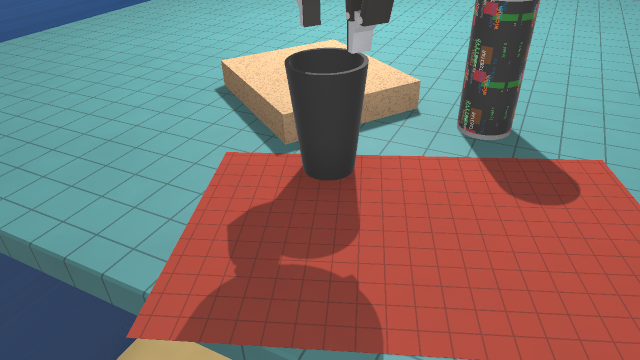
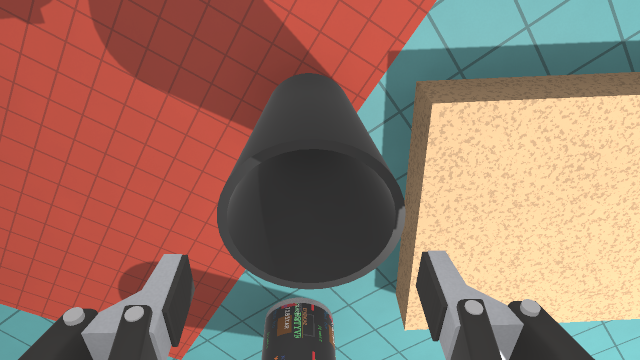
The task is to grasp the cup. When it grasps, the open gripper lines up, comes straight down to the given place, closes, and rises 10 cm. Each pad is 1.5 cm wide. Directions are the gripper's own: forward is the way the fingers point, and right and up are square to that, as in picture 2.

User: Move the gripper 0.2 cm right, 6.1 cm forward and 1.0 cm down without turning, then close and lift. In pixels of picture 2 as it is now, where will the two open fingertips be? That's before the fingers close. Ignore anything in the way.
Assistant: (230, 190) and (388, 189)

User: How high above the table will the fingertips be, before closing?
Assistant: 5.5 cm

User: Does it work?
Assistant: Yes.

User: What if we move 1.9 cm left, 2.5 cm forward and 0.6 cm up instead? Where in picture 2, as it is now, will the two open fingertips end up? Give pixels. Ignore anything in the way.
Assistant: (152, 211) and (353, 209)

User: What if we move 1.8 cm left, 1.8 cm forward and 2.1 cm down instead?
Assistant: (163, 277) and (353, 274)
